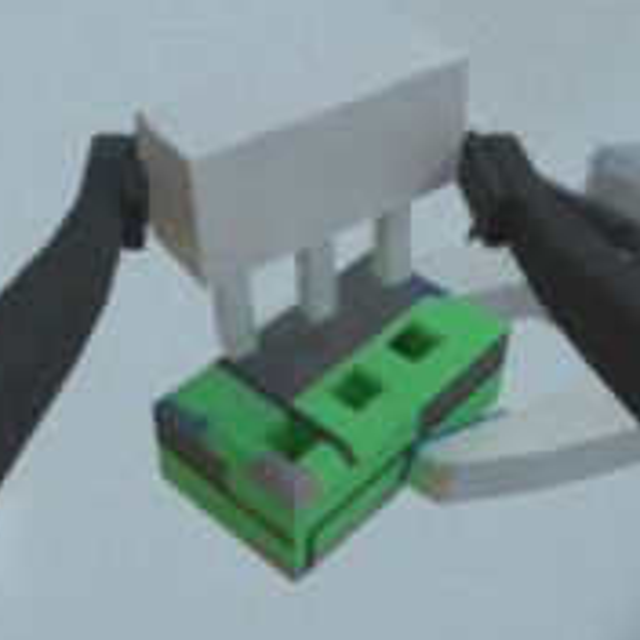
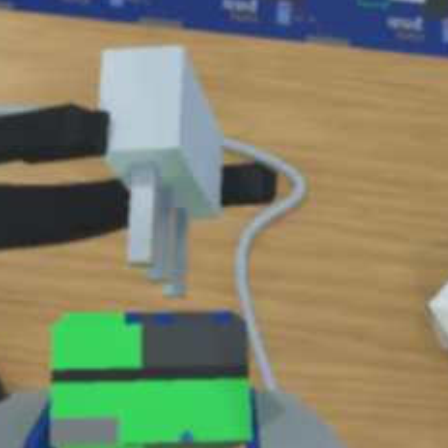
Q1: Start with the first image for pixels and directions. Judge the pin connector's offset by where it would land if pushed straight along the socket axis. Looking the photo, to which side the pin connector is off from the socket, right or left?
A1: Left
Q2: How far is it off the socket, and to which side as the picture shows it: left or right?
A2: 5 mm to the left
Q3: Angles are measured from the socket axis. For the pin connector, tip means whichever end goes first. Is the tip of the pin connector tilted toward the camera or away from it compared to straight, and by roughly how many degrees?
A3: Toward the camera, 3°
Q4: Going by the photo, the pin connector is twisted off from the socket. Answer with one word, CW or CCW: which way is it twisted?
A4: CW
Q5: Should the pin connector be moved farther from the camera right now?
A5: No
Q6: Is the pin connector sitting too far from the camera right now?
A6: Yes
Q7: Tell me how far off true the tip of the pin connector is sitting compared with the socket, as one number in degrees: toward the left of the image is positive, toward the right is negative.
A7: -3°
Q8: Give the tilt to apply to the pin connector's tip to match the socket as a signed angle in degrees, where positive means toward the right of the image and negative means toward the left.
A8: -3°
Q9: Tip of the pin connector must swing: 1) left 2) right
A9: 1
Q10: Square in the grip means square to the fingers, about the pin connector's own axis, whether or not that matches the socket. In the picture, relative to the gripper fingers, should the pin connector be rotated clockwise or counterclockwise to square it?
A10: It should be rotated clockwise.
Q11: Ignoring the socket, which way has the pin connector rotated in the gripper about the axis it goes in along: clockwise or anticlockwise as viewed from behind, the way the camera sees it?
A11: anticlockwise
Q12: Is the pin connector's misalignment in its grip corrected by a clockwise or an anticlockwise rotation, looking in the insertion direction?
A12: Clockwise
